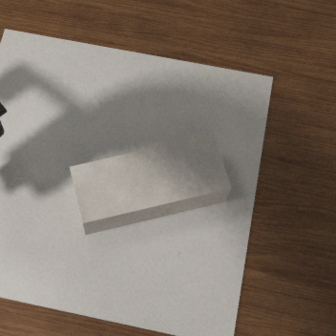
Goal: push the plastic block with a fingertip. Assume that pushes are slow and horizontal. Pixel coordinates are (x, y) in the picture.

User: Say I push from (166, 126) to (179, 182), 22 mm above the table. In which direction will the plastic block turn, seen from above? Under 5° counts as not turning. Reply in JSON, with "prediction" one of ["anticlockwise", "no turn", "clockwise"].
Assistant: {"prediction": "clockwise"}

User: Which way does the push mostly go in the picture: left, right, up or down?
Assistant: down
